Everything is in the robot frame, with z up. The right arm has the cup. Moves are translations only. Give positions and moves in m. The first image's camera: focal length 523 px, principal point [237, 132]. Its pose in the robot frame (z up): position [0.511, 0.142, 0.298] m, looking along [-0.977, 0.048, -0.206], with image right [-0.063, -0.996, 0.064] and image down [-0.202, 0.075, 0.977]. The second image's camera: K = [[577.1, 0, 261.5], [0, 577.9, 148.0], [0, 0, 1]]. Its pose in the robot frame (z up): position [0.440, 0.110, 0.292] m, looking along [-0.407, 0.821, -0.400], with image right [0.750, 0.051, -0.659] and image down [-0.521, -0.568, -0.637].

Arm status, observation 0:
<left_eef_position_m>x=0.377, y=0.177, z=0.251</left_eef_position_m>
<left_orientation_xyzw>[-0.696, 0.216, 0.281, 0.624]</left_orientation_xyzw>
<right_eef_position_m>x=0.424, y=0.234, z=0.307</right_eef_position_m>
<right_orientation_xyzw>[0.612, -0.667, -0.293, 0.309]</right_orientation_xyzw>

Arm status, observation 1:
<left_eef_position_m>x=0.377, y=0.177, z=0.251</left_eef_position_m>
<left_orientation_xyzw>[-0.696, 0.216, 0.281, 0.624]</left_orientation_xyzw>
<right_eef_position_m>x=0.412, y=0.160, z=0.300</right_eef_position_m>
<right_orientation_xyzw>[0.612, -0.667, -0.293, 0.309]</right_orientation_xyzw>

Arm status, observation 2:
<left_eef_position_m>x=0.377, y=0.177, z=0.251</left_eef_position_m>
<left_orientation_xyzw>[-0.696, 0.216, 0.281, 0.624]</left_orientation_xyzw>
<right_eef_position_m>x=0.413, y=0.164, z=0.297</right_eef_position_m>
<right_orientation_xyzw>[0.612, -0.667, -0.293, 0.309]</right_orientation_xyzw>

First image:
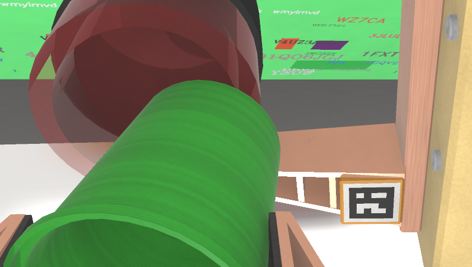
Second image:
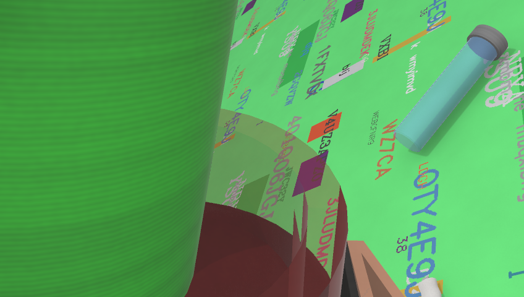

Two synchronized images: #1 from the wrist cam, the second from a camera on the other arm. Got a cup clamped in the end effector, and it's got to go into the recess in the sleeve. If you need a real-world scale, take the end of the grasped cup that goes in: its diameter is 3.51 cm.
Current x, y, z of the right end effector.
x=0.413, y=0.164, z=0.297
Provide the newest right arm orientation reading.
[0.612, -0.667, -0.293, 0.309]
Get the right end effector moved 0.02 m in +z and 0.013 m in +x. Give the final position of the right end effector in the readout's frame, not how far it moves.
x=0.426, y=0.164, z=0.317
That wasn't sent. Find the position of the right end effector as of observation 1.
x=0.412, y=0.160, z=0.300
